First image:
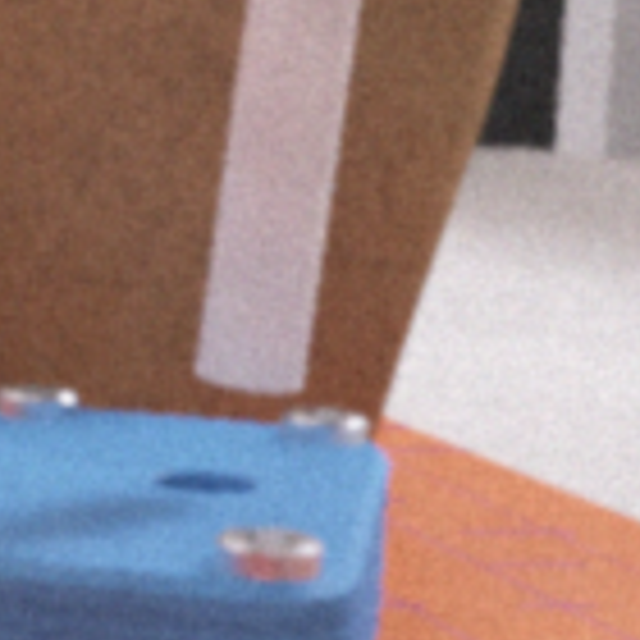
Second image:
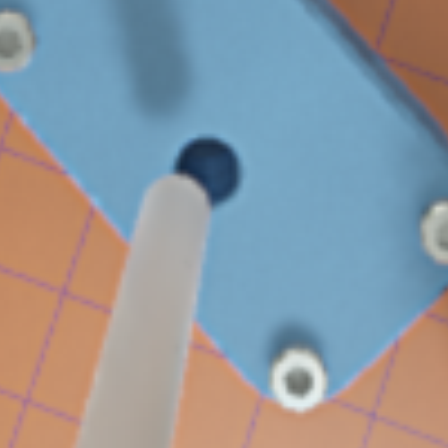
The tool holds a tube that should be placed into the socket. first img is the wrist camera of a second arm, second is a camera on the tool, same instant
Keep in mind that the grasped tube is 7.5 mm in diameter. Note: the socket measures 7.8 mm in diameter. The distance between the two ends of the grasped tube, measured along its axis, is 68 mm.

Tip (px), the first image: [248, 378]
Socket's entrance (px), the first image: [203, 481]
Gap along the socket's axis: 8.3 mm
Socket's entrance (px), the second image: [207, 172]

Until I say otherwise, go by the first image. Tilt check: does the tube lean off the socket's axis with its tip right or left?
Left
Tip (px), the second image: [176, 210]

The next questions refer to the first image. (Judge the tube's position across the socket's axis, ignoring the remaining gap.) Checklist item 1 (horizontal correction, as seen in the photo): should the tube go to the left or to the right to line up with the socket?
Left

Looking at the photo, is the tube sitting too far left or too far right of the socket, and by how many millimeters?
Too far right, 2.8 mm
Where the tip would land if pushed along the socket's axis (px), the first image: [241, 490]

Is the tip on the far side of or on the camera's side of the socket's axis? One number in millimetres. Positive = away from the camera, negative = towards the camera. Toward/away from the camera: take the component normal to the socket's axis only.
-2.3

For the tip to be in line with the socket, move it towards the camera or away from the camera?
Away
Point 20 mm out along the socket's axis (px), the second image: [210, 261]
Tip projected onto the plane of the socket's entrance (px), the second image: [176, 176]
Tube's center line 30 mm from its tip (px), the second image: [138, 380]
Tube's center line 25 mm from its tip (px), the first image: [298, 36]

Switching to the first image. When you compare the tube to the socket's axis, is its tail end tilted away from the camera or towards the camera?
Towards

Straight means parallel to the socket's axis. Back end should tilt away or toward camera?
away
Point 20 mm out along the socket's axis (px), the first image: [218, 212]
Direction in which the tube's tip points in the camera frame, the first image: [-0.10, 0.98, 0.20]
